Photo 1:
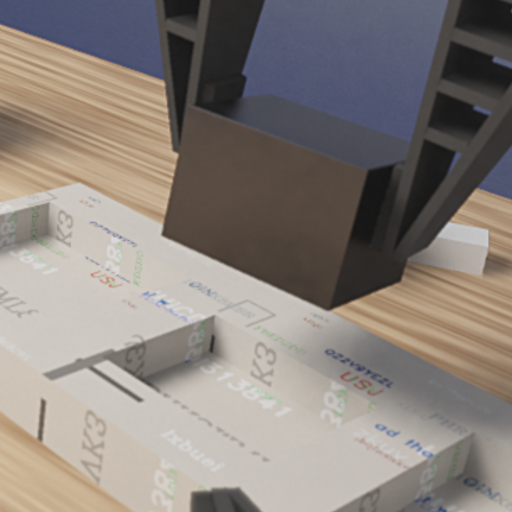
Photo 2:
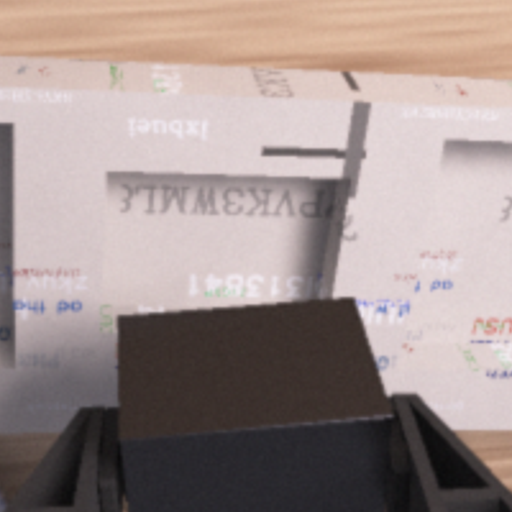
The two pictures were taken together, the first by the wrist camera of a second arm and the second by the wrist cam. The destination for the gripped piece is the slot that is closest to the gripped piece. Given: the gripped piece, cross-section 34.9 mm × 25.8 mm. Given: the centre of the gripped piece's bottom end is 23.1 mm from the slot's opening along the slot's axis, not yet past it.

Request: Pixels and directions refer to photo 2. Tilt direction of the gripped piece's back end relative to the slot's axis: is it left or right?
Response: left
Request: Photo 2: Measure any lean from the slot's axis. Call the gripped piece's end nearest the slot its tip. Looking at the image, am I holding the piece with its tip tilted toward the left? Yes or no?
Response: No
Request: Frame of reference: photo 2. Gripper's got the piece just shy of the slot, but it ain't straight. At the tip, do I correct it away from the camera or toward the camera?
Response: Away
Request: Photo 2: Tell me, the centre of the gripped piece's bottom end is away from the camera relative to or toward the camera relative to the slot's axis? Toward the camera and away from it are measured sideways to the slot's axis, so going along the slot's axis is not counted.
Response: away
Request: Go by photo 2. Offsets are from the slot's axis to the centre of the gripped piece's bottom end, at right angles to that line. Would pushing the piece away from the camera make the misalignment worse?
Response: Yes
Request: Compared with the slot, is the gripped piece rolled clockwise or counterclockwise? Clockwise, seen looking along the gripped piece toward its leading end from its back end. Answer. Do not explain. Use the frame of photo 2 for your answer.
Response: counterclockwise
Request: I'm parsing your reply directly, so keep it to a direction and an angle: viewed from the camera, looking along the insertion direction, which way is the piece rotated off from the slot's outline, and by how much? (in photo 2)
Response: counterclockwise 7.0°
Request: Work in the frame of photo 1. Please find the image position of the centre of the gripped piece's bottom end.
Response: [280, 259]
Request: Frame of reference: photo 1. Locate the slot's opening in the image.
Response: [237, 381]
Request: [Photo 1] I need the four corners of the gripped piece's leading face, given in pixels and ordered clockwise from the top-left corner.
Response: [160, 236], [239, 215], [400, 282], [328, 312]
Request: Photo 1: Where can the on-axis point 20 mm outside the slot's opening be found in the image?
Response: [254, 284]
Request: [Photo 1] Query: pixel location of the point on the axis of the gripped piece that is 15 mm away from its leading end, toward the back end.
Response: [300, 180]
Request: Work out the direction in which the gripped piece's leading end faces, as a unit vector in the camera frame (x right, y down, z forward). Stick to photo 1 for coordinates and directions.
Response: [-0.16, 0.91, 0.37]
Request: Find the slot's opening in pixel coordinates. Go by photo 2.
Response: [222, 257]
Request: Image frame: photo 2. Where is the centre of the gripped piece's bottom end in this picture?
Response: [237, 370]
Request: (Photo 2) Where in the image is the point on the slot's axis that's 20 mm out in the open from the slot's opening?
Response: [237, 324]
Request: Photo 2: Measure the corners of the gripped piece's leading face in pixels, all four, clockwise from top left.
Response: [116, 314], [354, 295], [346, 420], [129, 439]
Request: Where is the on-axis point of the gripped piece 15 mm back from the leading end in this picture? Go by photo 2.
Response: [249, 443]
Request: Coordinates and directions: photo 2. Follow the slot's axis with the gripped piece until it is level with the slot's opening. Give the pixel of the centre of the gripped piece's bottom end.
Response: [221, 289]
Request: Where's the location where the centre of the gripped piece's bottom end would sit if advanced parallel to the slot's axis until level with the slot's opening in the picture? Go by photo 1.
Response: [259, 370]
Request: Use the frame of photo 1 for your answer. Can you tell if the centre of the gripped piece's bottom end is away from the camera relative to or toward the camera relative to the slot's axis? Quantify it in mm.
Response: 5.3 mm away
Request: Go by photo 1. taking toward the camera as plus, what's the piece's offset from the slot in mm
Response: -5.3 mm
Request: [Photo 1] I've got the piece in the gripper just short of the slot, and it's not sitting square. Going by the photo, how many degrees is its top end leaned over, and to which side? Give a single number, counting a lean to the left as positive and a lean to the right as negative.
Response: -3.7°
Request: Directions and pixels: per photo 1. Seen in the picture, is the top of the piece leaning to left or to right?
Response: right
